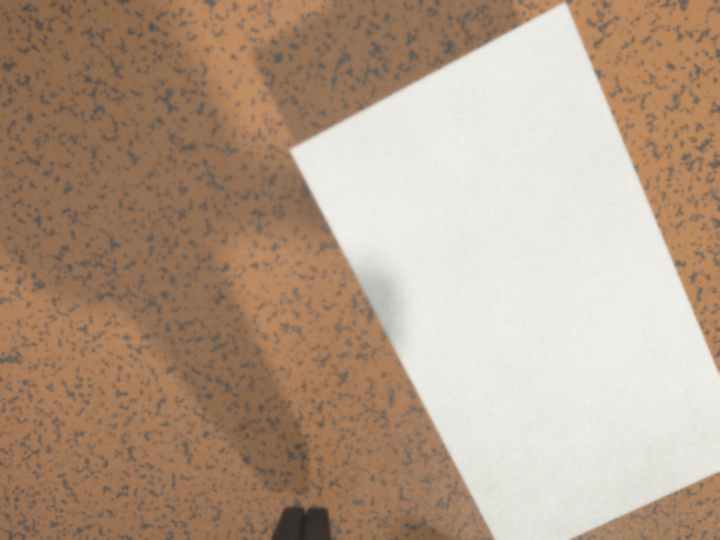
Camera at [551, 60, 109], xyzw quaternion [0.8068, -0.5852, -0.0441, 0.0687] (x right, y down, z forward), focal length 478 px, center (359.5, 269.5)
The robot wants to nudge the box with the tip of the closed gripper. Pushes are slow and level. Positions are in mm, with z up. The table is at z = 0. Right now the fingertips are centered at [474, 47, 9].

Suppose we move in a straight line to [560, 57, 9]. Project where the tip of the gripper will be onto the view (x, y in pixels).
[382, 153]

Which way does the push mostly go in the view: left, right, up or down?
up

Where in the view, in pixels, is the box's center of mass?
[516, 299]

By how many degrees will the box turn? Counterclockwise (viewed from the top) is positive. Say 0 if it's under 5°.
-21
